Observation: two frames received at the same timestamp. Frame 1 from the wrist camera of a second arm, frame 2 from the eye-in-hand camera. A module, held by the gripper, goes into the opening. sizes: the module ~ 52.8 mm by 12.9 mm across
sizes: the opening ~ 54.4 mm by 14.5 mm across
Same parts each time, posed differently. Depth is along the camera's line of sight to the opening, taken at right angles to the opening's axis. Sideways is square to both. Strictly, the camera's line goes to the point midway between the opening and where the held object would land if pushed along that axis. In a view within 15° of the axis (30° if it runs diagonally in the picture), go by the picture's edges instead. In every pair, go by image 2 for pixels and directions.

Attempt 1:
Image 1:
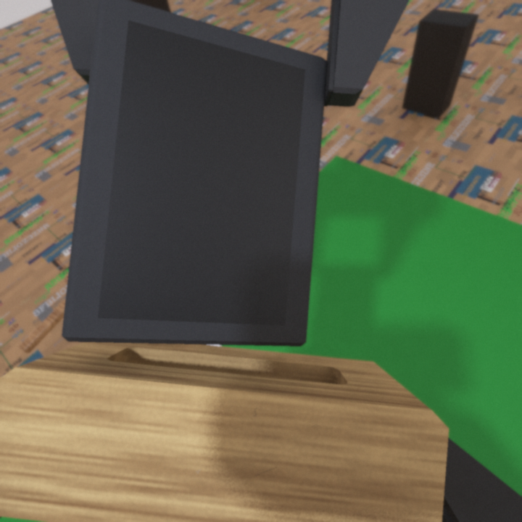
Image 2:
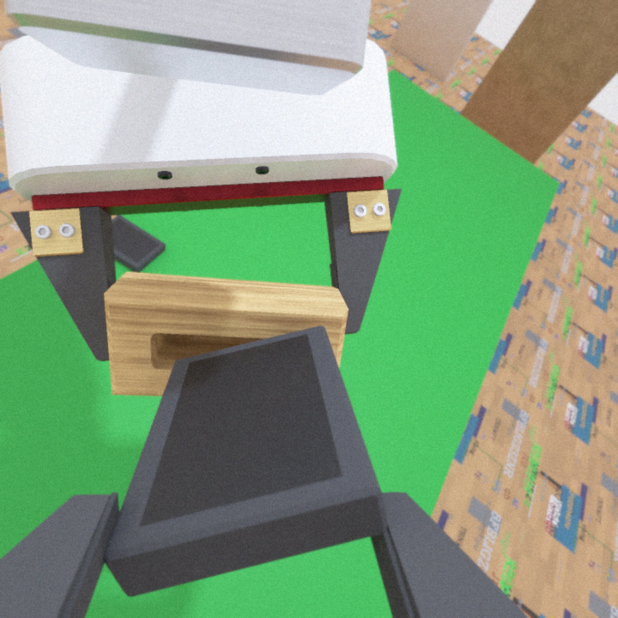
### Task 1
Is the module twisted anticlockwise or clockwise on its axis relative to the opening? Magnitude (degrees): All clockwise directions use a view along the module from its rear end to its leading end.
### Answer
18° anticlockwise

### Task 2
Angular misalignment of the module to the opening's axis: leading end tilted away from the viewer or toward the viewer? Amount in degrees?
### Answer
0°

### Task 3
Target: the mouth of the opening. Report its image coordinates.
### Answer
[229, 354]

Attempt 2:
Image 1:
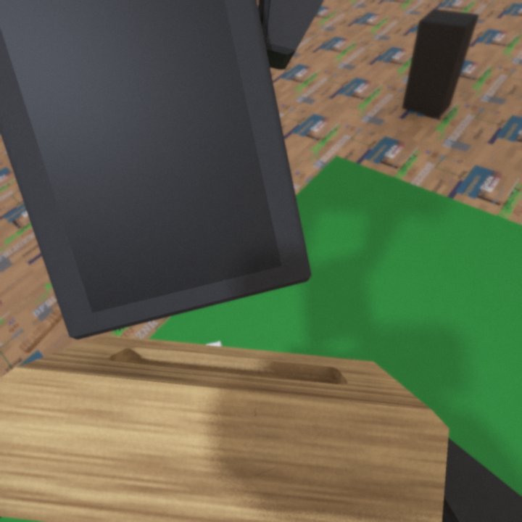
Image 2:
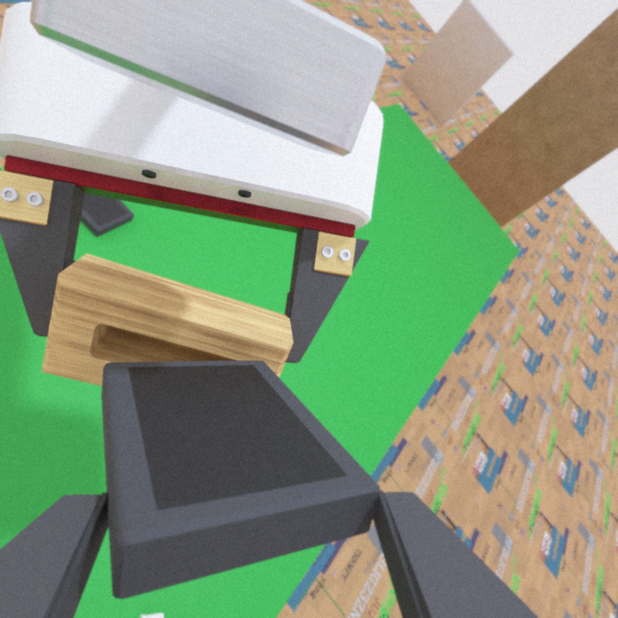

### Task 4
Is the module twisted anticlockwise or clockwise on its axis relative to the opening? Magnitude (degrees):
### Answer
8° anticlockwise

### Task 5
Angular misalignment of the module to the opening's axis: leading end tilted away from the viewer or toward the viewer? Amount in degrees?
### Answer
13° away

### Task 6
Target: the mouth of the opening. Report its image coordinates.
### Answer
[170, 359]

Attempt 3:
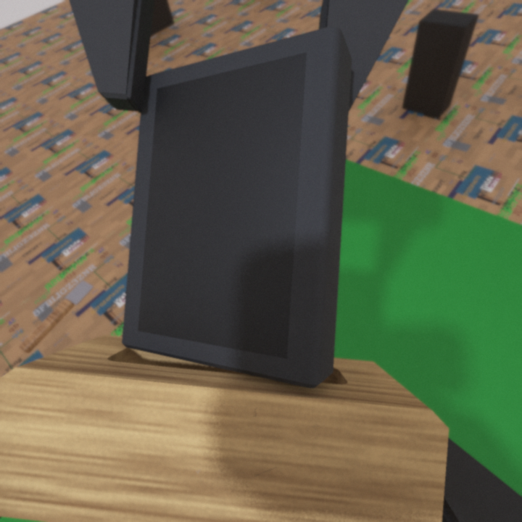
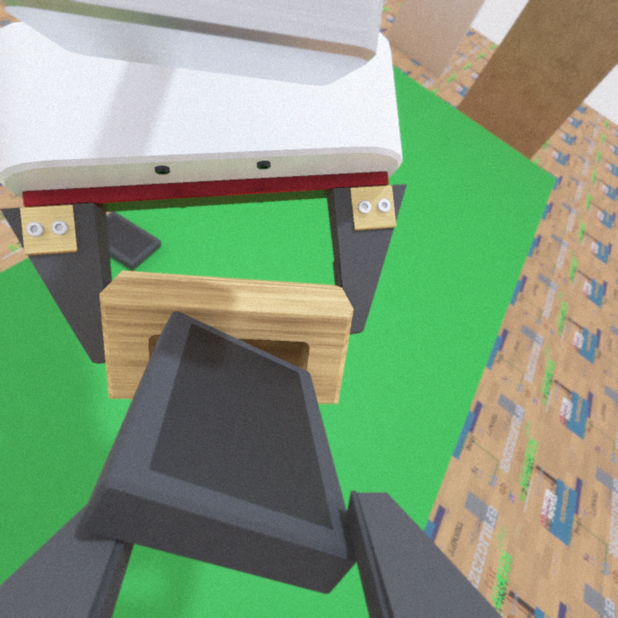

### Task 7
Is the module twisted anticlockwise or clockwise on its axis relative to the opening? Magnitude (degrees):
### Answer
26° clockwise

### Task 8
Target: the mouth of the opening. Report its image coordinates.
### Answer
[230, 356]

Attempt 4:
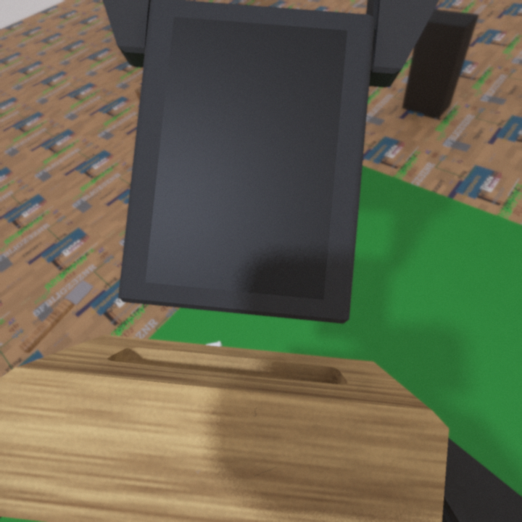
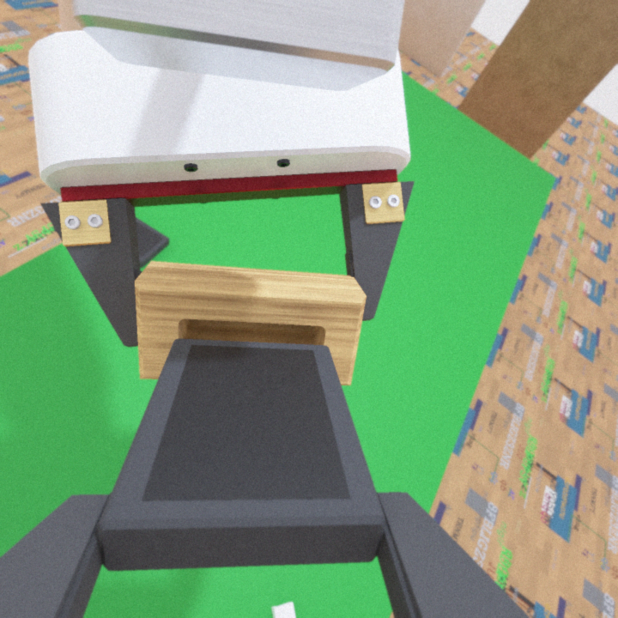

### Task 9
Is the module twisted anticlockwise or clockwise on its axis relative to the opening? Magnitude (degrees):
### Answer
0°

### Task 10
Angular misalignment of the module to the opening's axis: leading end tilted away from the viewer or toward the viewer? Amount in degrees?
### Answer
0°

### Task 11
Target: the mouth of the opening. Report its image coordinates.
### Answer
[253, 339]
